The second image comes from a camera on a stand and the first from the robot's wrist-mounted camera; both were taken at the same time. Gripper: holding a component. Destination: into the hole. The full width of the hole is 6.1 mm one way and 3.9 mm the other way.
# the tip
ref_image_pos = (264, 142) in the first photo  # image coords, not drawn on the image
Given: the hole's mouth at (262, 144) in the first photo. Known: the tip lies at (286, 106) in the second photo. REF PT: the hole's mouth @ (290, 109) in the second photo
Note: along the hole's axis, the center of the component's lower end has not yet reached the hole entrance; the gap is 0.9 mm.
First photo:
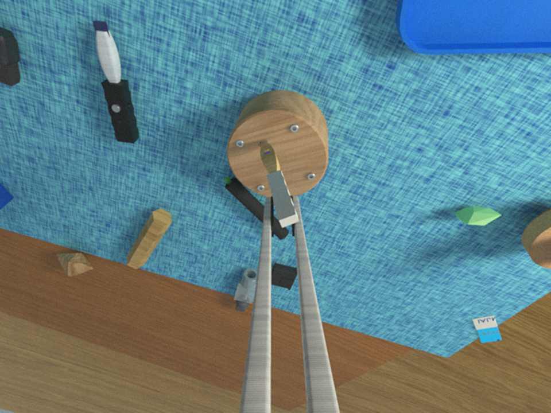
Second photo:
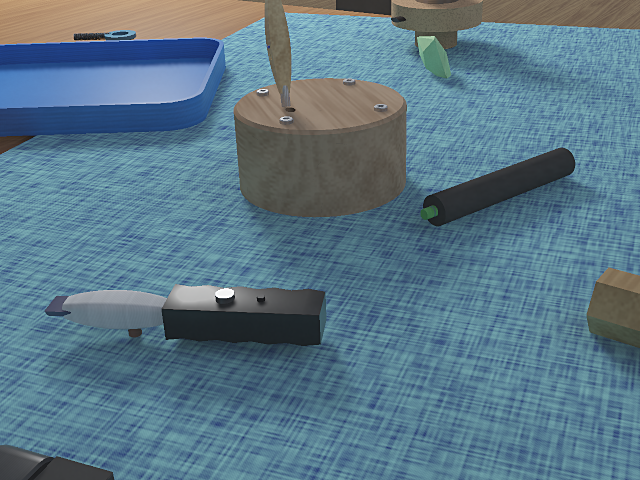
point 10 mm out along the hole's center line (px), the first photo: (260, 152)
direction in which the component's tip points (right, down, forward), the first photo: [-0.15, -0.55, 0.82]
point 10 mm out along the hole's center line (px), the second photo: (288, 84)
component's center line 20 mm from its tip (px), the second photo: (279, 53)
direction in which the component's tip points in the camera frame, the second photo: [0.12, 0.97, 0.19]
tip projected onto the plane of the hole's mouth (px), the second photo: (286, 108)
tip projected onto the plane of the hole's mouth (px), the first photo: (264, 142)

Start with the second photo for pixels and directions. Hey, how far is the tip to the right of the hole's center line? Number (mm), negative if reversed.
-1

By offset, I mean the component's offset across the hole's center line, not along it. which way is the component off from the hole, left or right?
left

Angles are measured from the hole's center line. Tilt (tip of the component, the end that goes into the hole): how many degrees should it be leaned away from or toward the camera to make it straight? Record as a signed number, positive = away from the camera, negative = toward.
16°

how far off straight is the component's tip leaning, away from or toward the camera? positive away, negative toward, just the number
-16°

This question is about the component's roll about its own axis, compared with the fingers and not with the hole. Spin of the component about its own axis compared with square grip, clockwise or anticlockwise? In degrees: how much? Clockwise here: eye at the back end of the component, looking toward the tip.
Can't tell exactly from this view: probably between 12° anticlockwise and 40° anticlockwise. A closer look or another angle would help.

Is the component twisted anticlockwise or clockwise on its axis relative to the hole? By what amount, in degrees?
Hard to tell from this view: somewhere between 7° clockwise and 20° anticlockwise. A closer look or another angle would help.
